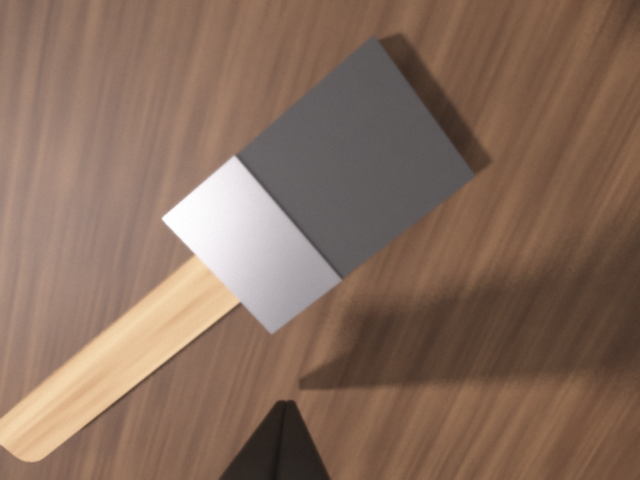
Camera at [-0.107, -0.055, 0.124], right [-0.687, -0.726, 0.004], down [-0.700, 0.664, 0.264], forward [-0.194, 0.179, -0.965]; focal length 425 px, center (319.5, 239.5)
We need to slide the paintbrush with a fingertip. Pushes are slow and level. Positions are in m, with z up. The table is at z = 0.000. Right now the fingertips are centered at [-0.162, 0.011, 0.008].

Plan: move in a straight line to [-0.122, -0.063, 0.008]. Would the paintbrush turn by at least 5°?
Yes

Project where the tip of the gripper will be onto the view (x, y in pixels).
[379, 144]

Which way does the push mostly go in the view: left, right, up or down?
up

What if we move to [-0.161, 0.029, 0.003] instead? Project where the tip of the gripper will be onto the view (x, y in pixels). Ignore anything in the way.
[245, 425]

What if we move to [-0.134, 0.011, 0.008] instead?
[221, 347]
